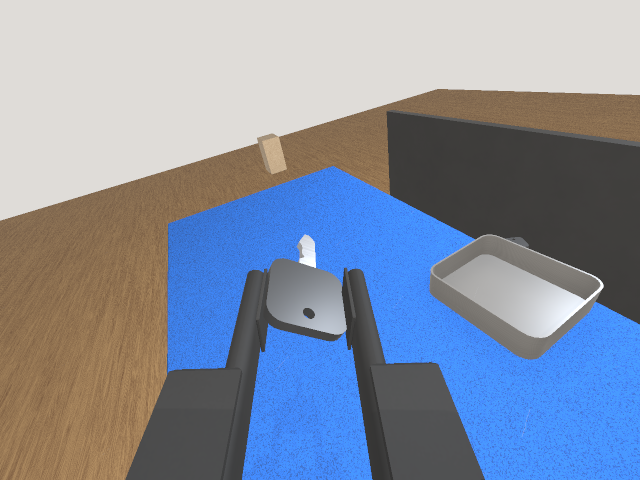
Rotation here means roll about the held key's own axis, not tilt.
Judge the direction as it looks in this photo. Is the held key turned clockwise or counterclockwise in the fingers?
clockwise
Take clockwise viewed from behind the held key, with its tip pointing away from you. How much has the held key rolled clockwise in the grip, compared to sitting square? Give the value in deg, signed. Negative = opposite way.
24
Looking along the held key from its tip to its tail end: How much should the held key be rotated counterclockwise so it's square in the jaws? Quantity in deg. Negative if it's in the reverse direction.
-24
